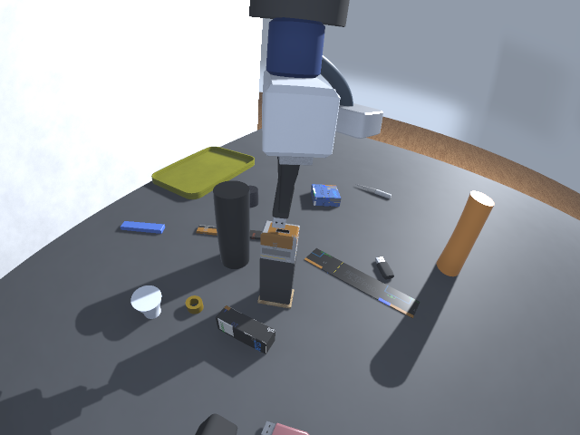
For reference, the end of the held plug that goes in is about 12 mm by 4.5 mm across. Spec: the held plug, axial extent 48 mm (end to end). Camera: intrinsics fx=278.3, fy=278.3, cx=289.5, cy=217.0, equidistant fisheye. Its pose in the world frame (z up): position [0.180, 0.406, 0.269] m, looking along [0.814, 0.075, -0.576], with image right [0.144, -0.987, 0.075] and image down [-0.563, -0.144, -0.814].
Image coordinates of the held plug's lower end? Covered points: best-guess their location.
(278, 227)

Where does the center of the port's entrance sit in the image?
(282, 231)

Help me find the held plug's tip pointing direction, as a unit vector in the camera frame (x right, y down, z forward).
[-0.18, 0.88, 0.44]

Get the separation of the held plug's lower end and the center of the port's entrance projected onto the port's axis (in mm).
4.2 mm

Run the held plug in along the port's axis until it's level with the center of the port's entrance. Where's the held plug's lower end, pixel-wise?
(277, 230)

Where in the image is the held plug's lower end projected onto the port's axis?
(283, 227)

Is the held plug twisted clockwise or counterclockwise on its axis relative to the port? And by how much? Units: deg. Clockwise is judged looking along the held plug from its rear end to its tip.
Unclear from this view: probably between 9.0 degrees counterclockwise and 39.0 degrees counterclockwise. I'd look again from closer, or from another side.

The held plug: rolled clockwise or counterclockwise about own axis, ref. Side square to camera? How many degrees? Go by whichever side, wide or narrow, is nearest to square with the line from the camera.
Hard to tell from this view: somewhere between 5.0 degrees counterclockwise and 35.0 degrees counterclockwise. A closer look or another angle would help.

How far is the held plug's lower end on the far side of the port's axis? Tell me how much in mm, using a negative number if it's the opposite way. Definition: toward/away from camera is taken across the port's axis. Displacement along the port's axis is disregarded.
0.4

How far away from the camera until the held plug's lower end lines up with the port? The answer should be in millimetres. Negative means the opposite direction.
-0.4

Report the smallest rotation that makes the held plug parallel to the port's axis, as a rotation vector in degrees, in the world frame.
[-5, -9, 0]

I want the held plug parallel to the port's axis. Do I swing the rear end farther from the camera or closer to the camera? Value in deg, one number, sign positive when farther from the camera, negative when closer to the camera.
-8.6

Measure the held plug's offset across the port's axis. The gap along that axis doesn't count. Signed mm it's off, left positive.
4.8 mm

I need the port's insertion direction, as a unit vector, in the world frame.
[0.00, 0.00, -1.00]
